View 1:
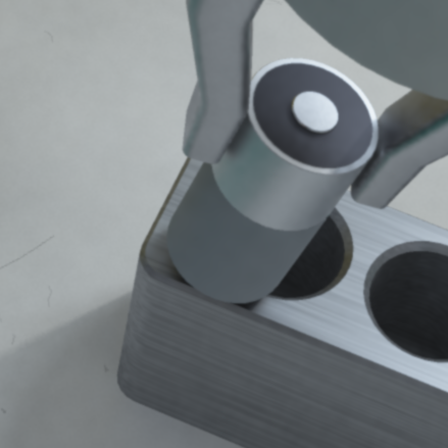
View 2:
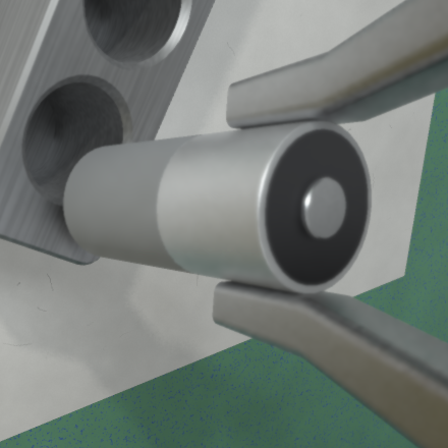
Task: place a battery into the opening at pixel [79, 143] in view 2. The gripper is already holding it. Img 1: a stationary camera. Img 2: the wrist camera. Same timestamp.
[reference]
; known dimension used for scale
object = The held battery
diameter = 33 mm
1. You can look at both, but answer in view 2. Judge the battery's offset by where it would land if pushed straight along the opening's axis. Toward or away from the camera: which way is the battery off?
Away from the camera
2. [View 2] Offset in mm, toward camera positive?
-12.0 mm
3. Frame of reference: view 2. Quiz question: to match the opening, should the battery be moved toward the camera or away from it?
Toward it
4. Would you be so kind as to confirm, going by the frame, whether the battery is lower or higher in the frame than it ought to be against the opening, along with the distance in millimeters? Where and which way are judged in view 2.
Lower, 14.4 mm
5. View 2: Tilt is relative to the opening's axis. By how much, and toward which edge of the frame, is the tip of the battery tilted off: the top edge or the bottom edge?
11° toward the bottom edge
